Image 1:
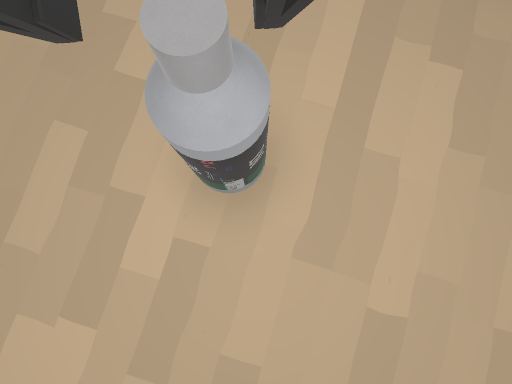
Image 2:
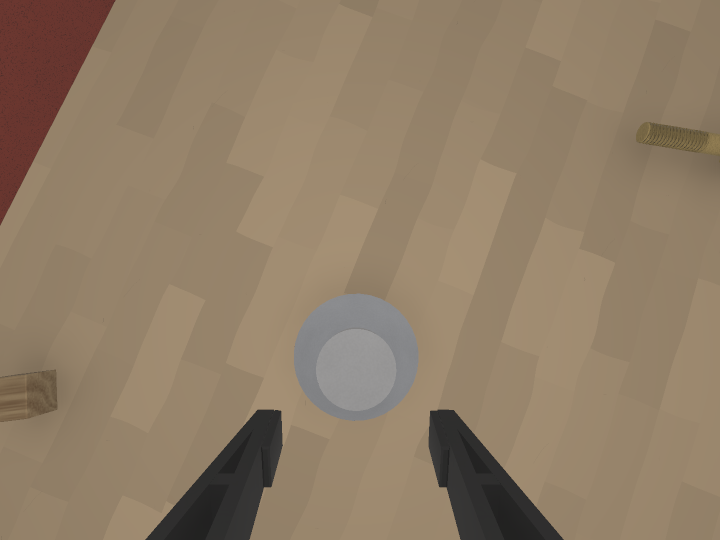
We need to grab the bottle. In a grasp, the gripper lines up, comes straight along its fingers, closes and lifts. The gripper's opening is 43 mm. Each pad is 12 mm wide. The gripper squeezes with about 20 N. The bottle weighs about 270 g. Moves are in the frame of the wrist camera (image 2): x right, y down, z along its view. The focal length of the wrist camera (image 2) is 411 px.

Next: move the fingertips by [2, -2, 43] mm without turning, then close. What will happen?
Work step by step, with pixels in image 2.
Open fingertips: [308, 381] and [416, 381]
Their height above the table: 151 mm
Way in: clear.
The fingers overlap it by 22 mm from their tips.
Width at the pads: 27 mm
Once gripped, the pads press on it about 10° from head-on.
Weight: about 270 g
Center of mass: [356, 348]
The pads can hold that.
Answer: It's held firmly, and lifts cleanly.

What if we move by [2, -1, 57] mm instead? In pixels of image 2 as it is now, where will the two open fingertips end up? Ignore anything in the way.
[311, 374] and [410, 374]

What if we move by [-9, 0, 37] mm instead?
[275, 390] and [388, 391]
